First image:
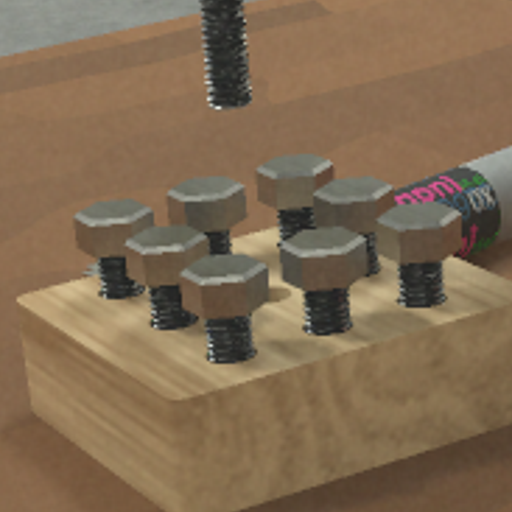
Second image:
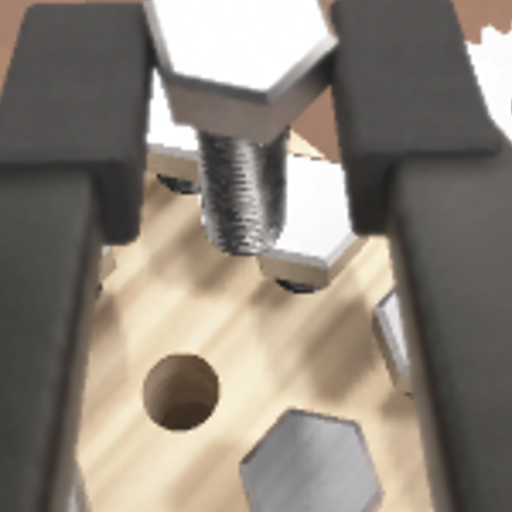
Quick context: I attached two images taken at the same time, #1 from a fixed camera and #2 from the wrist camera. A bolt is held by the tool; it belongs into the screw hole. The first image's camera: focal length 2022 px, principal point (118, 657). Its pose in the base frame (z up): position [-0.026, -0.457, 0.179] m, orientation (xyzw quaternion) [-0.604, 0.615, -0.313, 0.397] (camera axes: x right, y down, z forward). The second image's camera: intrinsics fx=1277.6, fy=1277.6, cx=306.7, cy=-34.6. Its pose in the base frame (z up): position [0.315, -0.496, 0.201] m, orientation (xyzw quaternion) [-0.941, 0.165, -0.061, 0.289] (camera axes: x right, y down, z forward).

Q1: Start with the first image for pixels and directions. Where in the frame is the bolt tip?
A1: (230, 104)
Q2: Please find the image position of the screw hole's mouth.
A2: (267, 295)
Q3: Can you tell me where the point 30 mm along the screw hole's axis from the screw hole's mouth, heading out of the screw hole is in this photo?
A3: (254, 126)
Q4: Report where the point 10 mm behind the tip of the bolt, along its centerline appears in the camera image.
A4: (225, 46)
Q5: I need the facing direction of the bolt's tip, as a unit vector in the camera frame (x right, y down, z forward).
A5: [0.11, 0.87, 0.47]
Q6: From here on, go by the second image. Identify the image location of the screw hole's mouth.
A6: (181, 391)
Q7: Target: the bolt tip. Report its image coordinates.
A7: (244, 219)
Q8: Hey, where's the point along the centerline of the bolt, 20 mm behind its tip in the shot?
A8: (242, 118)
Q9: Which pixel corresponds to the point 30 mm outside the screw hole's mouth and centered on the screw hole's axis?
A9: (160, 297)
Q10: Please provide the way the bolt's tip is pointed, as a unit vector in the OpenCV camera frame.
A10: [-0.03, 0.57, 0.82]
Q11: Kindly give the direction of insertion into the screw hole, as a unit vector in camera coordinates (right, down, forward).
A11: [-0.02, 0.56, 0.83]
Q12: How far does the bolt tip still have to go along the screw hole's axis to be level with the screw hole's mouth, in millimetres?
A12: 32 mm
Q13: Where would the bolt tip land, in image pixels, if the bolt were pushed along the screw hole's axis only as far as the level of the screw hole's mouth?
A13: (250, 330)
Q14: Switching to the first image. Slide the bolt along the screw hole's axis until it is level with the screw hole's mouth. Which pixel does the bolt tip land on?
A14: (245, 279)
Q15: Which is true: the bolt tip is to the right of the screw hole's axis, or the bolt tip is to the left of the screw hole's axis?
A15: Left
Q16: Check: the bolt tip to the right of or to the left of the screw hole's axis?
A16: Left
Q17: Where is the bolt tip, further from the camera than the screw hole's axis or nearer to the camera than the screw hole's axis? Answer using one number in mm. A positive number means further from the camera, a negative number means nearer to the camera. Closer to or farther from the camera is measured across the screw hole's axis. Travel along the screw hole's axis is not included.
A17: 9
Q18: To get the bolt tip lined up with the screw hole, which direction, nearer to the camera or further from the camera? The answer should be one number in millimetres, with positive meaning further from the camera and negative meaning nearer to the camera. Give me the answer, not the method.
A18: -9
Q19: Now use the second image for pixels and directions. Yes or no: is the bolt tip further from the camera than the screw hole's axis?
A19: Yes
